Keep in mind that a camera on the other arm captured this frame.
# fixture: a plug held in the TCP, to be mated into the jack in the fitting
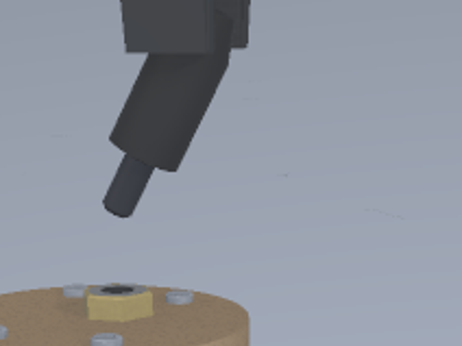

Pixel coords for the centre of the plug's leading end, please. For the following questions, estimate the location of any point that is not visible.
[115, 212]
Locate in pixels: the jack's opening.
[117, 290]
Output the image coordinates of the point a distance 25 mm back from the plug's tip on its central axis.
[180, 77]
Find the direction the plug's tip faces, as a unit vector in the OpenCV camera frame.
[-0.44, 0.84, 0.32]
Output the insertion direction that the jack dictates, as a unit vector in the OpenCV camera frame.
[0.01, 0.96, 0.28]
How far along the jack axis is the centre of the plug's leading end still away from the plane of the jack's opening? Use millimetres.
13.0 mm
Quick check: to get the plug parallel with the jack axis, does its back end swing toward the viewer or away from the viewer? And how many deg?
away, 6.5°
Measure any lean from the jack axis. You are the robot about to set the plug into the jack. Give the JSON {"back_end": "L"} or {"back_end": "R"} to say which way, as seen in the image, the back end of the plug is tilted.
{"back_end": "R"}
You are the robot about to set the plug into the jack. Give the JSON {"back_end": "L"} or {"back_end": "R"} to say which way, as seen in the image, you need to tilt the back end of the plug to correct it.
{"back_end": "L"}
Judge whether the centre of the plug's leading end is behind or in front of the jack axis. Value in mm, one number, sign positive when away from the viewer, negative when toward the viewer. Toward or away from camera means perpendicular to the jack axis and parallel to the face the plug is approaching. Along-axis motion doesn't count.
1.6
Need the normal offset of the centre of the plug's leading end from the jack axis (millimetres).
1.6 mm
